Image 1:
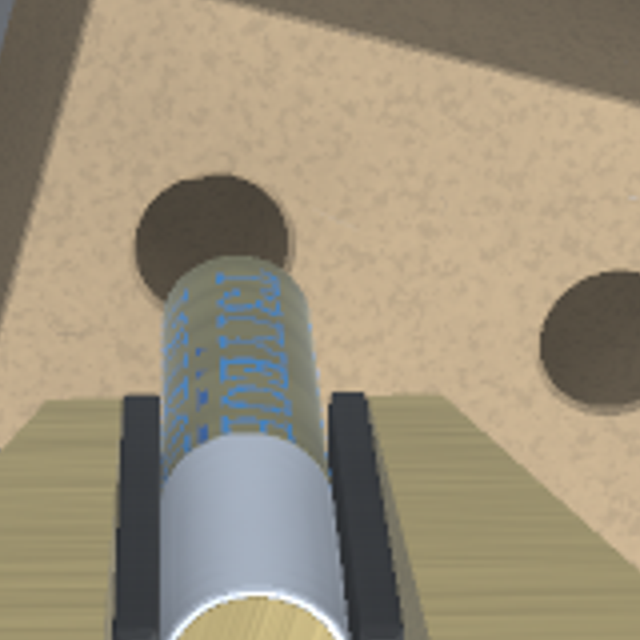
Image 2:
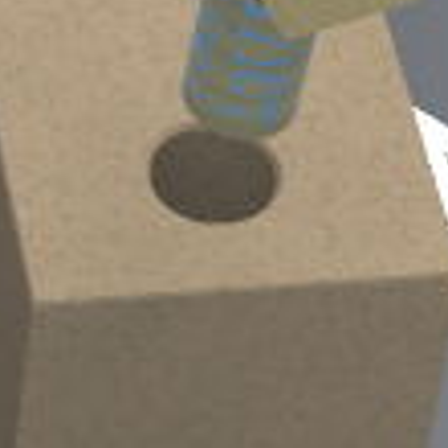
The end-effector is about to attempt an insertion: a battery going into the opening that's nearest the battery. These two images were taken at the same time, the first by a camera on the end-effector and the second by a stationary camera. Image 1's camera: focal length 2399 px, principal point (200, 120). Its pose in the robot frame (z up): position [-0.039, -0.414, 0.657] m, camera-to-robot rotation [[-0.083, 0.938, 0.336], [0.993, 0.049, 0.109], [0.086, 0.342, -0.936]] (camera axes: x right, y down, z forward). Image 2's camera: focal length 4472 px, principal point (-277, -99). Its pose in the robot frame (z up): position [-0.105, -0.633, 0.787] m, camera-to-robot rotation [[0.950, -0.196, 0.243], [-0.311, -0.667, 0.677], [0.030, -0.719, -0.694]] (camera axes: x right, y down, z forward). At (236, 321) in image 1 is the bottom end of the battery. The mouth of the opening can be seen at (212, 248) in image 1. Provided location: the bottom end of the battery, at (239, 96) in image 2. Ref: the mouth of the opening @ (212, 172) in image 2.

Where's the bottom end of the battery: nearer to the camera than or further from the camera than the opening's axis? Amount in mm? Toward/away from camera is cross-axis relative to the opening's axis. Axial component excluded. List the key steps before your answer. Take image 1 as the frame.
Image 1: tip at (236, 321), opening at (212, 248)
Image 2: tip at (239, 96), opening at (212, 172)
Let g be the gap along the axis, d the offset away from image 1's camera, and s the offset to the right in image 1
s ≈ 0.5 mm
In image 1 it looks 5.4 mm out along the axis: 0.4 g + 0.92 d = 5.4
In image 2 it looks 6.9 mm out along the axis: 0.68 g + 0.53 d + 0.51 s = 6.9
Solving: g = 7.9 mm, d = 2.5 mm
Final answer: 2.5 mm further
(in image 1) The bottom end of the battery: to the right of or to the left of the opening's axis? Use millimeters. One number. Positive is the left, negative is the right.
-0.5
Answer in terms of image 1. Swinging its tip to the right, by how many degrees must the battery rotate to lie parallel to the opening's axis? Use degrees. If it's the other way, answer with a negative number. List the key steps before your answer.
Tip at (236, 321)
30 mm back along its center line: (248, 539)
If it were straight, that would be at (287, 535)
The difference has a component of 38.8 px to the left
At about 16.95 px/mm, that's 38.8 / 16.95 = 2.3 mm
Its rear end leans asin(2.3 / 30) = 4° that way, so its tip points to the right
Final answer: -4
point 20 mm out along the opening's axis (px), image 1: (239, 367)
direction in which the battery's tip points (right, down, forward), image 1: [-0.01, -0.35, 0.94]
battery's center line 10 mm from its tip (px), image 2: (257, 21)
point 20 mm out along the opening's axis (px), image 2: (237, 12)
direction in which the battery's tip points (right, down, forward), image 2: [-0.07, 0.67, 0.74]
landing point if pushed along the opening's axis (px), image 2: (230, 157)
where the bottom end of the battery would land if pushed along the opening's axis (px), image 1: (225, 276)
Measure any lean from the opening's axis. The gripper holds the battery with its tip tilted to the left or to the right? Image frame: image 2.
The tip is tilted to the left.
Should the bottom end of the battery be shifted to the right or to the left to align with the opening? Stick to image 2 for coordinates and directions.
left
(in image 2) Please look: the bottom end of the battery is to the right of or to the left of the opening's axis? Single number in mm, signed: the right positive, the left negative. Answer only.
+1.3
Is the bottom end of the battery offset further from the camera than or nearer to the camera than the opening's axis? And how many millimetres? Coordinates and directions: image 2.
2.1 mm further
